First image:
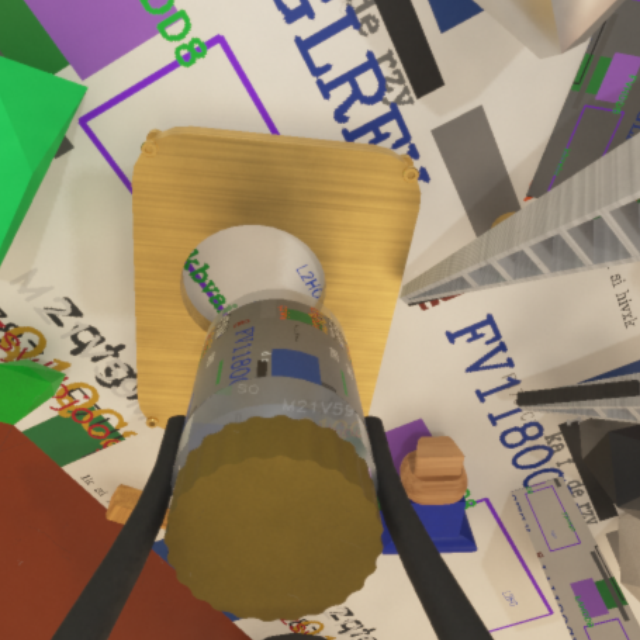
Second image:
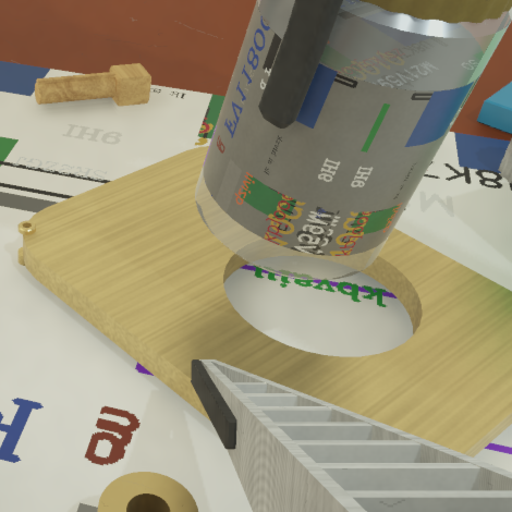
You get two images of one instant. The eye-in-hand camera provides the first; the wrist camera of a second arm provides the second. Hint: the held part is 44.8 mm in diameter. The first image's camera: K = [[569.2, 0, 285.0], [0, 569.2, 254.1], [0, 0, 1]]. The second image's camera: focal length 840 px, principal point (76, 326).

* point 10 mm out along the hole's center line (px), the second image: (330, 257)
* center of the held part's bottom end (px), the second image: (285, 219)
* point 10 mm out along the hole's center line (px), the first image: (252, 307)
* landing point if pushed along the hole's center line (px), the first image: (275, 314)
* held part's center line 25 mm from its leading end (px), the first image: (275, 398)
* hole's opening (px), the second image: (321, 290)
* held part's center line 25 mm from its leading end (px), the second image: (324, 129)
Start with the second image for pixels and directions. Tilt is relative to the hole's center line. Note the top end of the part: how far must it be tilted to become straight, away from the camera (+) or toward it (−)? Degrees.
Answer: 3.6°
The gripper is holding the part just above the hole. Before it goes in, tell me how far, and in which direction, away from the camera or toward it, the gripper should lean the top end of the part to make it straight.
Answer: 3.6 degrees, away from the camera
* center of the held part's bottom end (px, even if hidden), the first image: (275, 351)
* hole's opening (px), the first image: (253, 289)
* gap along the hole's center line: 19.4 mm
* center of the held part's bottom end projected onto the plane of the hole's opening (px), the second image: (269, 283)
